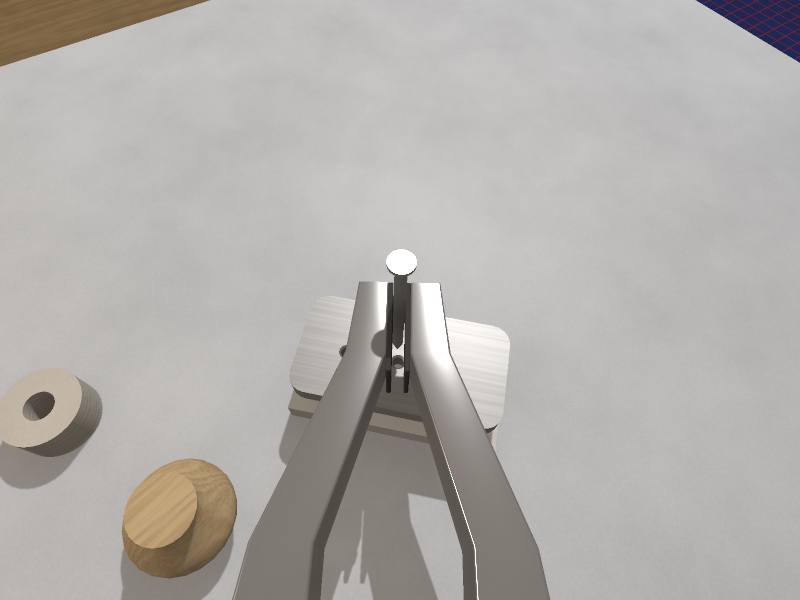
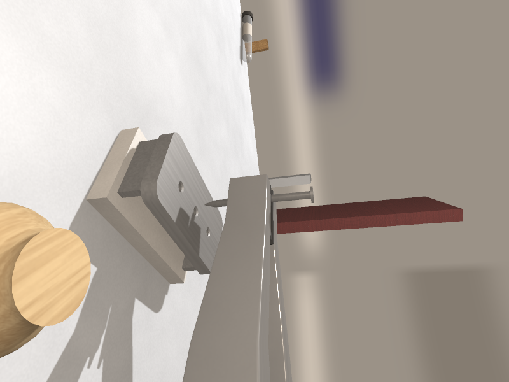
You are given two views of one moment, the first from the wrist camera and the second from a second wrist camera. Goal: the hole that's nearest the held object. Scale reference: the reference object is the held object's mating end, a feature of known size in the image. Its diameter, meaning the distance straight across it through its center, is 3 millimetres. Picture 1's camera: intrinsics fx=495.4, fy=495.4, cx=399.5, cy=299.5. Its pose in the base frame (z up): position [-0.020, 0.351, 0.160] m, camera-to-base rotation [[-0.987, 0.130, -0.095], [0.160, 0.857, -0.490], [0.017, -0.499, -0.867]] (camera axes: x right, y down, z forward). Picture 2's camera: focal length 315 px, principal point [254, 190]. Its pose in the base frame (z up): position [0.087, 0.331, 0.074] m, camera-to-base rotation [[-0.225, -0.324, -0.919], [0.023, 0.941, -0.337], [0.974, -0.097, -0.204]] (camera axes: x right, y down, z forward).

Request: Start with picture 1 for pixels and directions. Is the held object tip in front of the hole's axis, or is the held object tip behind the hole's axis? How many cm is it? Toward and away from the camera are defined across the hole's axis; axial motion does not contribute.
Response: 0.27 cm behind

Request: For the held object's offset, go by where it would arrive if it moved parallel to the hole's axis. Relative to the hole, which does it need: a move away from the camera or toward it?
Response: toward
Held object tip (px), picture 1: [397, 348]
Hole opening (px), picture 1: [398, 361]
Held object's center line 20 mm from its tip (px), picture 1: [398, 316]
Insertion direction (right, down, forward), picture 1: [-0.02, 0.50, 0.87]
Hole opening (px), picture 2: [195, 211]
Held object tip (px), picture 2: [204, 204]
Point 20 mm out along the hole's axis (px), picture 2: [242, 207]
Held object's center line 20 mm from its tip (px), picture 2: [251, 200]
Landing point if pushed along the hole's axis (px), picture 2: [196, 205]
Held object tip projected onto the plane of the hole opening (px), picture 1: [397, 353]

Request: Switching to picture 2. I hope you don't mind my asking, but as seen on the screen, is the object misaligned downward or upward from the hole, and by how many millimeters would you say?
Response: Upward, 2.5 mm

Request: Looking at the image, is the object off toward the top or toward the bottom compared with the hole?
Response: It's off toward the top of the image.
